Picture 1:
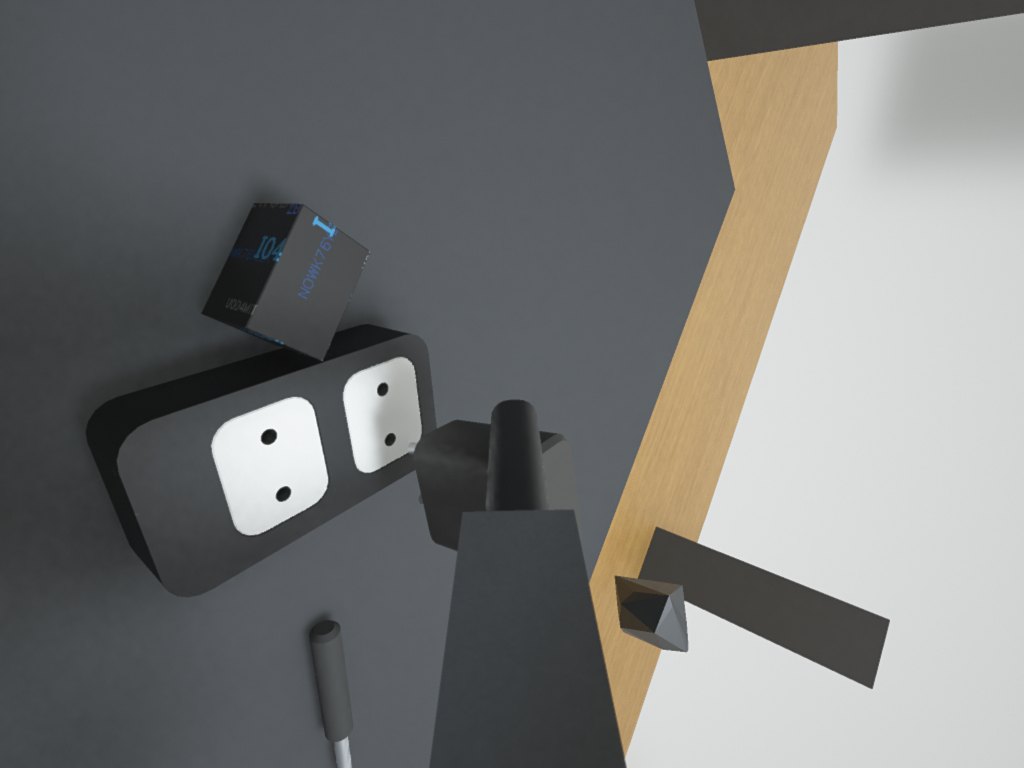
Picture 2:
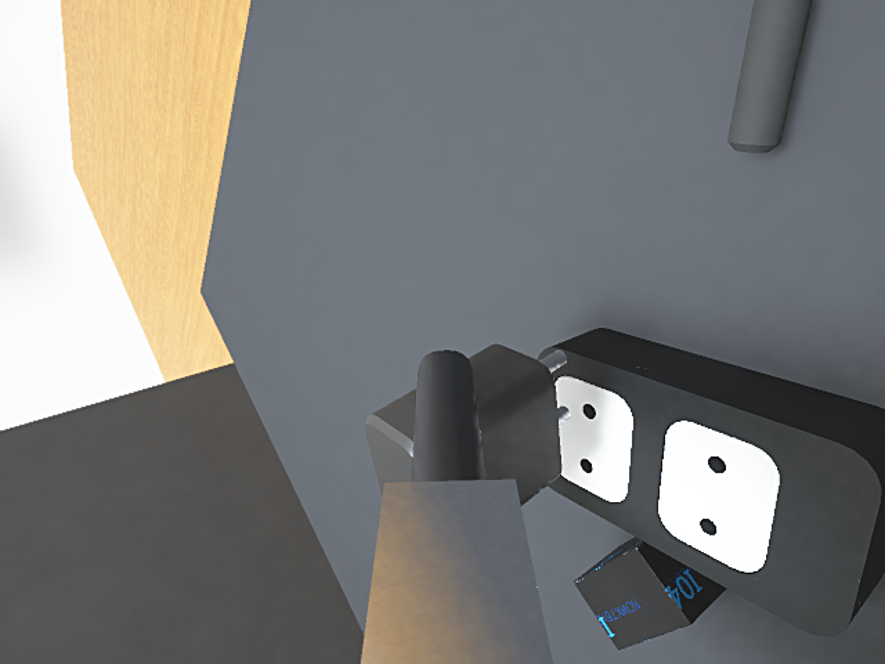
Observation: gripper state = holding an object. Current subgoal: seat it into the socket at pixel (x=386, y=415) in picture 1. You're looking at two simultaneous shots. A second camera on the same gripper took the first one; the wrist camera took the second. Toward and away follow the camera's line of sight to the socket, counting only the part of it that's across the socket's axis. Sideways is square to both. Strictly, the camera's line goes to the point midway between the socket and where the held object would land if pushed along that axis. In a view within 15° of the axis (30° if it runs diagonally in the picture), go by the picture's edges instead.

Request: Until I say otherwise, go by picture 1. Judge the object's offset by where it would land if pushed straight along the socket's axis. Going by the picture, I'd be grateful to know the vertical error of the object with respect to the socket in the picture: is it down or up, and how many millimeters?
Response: Down, 14 mm
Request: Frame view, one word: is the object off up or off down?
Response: down
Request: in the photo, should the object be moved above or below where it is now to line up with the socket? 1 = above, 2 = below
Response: 1
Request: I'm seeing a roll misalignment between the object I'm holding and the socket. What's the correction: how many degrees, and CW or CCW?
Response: 2° CCW
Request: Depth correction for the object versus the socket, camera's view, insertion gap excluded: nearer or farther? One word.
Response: nearer
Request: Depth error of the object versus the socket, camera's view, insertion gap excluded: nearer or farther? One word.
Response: farther
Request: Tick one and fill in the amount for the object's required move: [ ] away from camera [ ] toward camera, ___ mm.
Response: Toward camera, 16 mm
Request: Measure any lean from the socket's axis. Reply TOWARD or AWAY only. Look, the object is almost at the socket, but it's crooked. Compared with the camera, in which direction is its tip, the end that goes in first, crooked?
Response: AWAY
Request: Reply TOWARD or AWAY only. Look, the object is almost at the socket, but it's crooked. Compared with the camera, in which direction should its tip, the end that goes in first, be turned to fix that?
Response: TOWARD
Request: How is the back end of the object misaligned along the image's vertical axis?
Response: Tilted up
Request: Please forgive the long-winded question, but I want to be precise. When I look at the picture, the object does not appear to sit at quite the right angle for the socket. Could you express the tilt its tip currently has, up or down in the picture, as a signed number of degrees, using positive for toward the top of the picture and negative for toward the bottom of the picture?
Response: -8°
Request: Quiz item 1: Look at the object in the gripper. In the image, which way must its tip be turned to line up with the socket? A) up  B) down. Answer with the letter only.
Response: A
